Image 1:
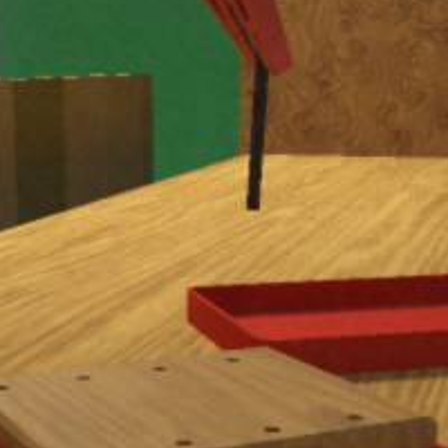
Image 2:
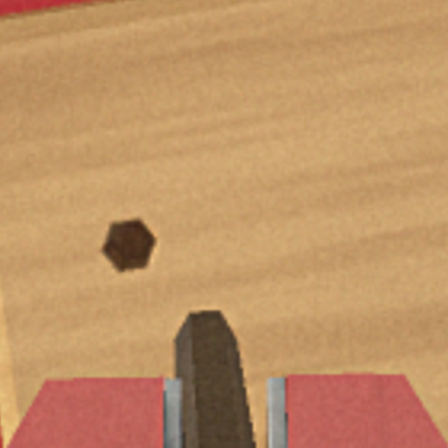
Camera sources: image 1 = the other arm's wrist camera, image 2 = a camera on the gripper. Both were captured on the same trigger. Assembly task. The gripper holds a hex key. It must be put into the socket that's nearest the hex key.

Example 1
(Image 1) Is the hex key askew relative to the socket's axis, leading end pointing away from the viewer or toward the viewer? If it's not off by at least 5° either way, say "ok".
ok
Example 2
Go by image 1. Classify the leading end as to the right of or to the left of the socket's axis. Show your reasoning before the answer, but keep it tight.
Leading end at (252,210), socket at (232,360)
Gap along the axis ≈ 39.4 mm
Pushed straight in, it lands at (248,364)
Its miss has a component of 16.2 px to the right
Scale that way ≈ 3.78 px/mm
Offset = 16.2 / 3.78 = 4.3 mm
Final answer: right
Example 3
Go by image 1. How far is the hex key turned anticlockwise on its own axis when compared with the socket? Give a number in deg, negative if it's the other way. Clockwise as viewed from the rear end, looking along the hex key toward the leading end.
-8
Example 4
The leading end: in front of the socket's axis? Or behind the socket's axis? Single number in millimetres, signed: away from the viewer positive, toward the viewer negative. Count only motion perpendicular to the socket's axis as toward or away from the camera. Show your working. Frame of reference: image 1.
Leading end at (252,210), socket at (232,360)
Gap along the axis ≈ 39.4 mm
Pushed straight in, it lands at (248,364)
Its miss has a component of 4.1 px toward the viewer
Scale that way ≈ 0.93 px/mm
Offset = 4.1 / 0.93 = 4.4 mm
Final answer: -4.4
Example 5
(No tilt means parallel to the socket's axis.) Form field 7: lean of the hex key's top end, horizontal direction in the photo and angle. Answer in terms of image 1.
Right, 2°
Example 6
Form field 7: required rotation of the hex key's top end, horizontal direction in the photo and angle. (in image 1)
Left, 2°
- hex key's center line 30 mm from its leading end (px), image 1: (261,81)
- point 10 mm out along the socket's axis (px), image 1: (233,322)
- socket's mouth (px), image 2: (130,245)
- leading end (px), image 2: (205,338)
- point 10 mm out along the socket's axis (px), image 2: (124,274)
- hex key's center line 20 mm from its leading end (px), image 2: (214,429)
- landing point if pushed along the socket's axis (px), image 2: (208,209)
